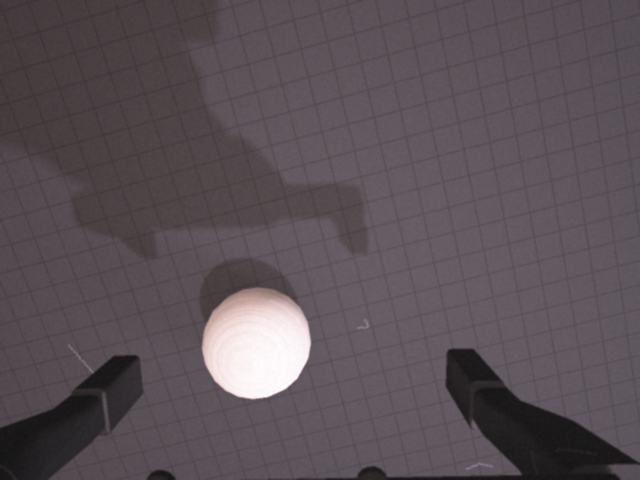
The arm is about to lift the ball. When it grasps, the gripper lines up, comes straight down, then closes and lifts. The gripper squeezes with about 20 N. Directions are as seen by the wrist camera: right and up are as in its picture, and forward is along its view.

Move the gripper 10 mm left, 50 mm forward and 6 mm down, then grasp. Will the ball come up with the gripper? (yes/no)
yes

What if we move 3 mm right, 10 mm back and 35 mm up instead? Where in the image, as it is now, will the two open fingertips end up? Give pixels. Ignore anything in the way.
[134, 264] and [466, 257]

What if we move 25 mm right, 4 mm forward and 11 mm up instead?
[226, 337] and [521, 331]

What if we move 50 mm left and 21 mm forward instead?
[32, 354] and [288, 349]

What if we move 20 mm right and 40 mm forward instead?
[236, 340] and [461, 335]

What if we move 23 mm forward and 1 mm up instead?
[172, 350] and [424, 345]

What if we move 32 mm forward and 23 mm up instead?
[181, 287] and [417, 282]

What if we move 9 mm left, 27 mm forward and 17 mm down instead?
[151, 394] and [397, 390]

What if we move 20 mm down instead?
[142, 438] and [445, 432]
